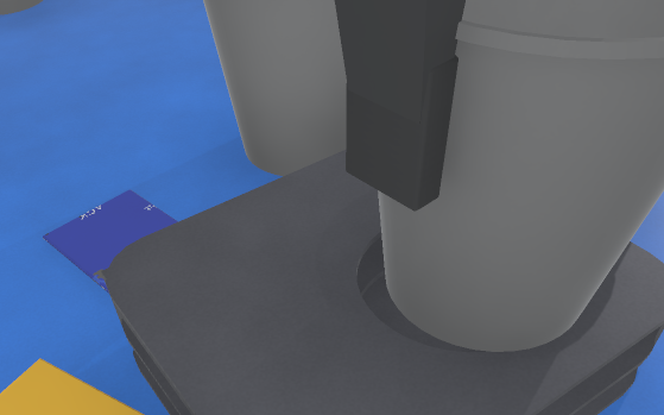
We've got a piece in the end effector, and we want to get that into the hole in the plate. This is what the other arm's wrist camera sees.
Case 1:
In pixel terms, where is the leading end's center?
(482, 278)
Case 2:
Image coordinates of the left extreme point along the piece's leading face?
(387, 261)
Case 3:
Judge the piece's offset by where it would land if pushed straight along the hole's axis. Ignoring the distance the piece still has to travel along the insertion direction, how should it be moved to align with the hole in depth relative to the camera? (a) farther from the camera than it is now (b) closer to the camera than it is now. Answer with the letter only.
a
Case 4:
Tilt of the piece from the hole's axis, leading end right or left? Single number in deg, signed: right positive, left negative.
-0.7
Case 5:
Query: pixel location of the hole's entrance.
(459, 274)
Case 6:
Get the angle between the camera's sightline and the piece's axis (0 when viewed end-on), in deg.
48.9°
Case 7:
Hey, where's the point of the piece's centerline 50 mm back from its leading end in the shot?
(536, 63)
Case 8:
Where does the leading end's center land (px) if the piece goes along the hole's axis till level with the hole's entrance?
(481, 285)
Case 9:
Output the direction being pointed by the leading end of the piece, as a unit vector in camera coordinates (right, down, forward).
[0.03, 0.65, 0.76]
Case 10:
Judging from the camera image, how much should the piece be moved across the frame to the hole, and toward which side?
5 mm toward the left
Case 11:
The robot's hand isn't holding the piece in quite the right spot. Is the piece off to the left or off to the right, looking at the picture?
It's off to the right.
